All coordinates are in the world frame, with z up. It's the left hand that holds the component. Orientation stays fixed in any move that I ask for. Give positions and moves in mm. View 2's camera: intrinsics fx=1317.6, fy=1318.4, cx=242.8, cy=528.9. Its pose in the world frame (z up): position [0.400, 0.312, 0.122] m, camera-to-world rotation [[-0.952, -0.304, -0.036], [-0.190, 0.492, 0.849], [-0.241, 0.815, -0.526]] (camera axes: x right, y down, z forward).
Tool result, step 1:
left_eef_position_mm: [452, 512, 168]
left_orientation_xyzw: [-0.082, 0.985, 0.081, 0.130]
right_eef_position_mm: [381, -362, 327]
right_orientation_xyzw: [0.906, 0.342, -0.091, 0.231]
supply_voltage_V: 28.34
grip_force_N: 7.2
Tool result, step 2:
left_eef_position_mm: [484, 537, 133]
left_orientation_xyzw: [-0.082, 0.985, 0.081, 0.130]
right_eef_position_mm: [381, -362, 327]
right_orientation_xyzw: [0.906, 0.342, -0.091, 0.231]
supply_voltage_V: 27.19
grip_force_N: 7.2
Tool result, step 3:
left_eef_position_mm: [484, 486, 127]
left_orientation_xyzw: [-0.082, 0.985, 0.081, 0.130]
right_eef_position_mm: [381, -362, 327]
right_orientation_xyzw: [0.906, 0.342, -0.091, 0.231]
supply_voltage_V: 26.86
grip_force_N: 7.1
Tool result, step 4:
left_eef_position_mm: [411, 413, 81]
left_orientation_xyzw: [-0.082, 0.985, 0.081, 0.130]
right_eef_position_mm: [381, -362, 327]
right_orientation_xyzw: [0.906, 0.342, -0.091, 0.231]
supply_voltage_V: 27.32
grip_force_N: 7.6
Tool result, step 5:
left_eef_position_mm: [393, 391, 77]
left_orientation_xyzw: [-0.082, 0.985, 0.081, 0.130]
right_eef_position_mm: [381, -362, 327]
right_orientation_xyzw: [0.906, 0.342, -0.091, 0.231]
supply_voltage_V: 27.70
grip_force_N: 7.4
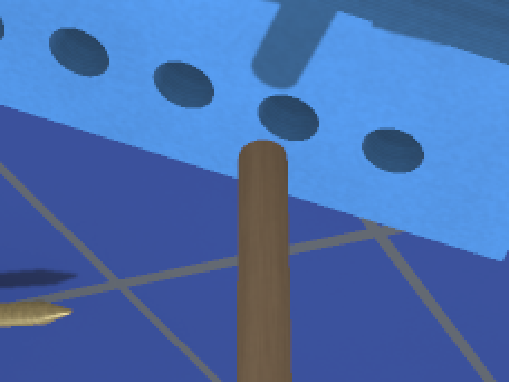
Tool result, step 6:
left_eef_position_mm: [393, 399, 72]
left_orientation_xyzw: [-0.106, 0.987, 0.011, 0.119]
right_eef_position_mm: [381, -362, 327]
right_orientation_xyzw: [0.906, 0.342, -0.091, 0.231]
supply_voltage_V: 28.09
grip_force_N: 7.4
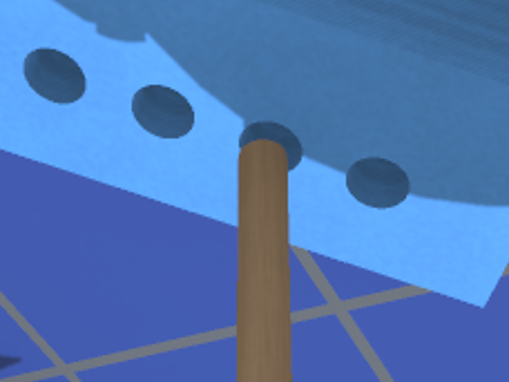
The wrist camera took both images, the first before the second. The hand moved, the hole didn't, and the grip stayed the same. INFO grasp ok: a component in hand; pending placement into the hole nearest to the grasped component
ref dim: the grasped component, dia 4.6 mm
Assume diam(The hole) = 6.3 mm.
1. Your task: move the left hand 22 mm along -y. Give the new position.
[393, 377, 72]

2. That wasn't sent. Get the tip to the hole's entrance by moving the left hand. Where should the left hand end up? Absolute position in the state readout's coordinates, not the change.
[393, 400, 69]

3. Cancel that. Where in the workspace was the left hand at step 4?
[411, 413, 81]
